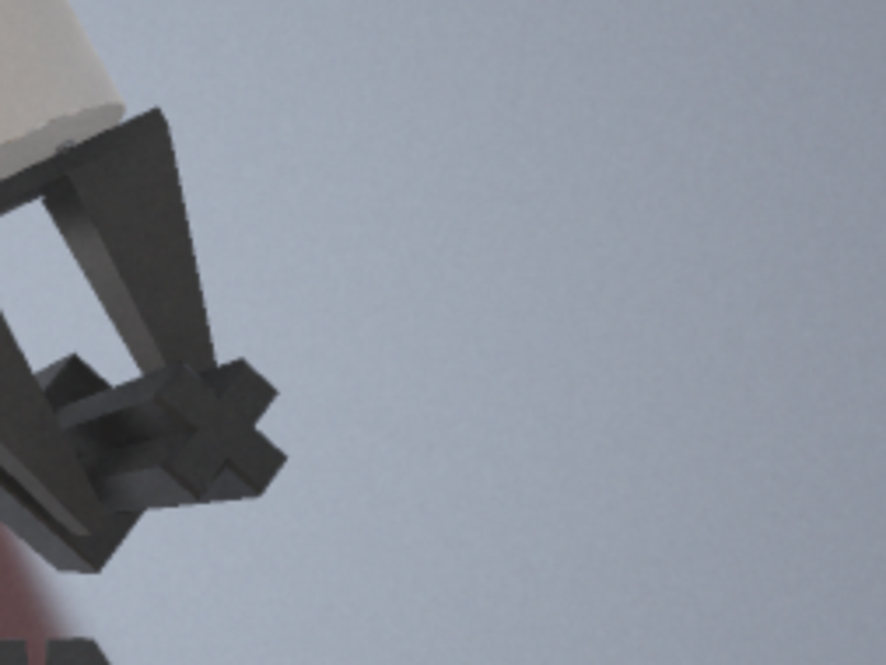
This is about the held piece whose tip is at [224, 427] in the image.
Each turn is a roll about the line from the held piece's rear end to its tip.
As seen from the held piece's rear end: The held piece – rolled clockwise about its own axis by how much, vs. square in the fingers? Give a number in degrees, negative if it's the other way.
21
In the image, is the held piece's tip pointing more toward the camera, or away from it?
Toward
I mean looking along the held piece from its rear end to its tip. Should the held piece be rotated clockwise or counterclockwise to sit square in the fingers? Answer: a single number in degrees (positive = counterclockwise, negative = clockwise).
21
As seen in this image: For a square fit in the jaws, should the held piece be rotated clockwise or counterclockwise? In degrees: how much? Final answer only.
Clockwise, 21°
